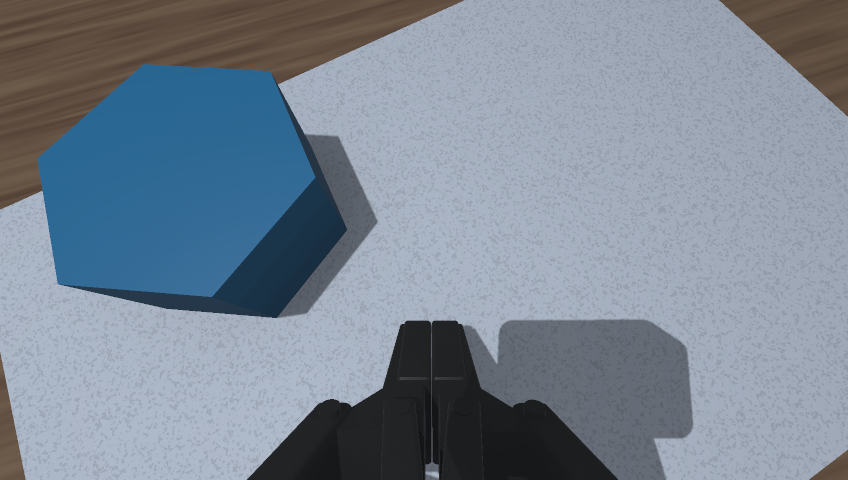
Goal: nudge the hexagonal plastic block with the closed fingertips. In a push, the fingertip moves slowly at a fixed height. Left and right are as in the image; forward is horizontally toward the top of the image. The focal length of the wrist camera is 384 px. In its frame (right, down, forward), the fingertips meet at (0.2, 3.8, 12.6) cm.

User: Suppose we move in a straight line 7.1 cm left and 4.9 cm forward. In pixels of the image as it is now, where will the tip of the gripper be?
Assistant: (238, 219)

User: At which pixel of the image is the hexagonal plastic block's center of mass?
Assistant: (214, 199)

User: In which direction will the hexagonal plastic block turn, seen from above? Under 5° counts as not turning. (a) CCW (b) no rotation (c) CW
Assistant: b

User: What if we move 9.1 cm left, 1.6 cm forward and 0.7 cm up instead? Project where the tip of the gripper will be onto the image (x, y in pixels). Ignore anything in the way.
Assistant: (152, 306)
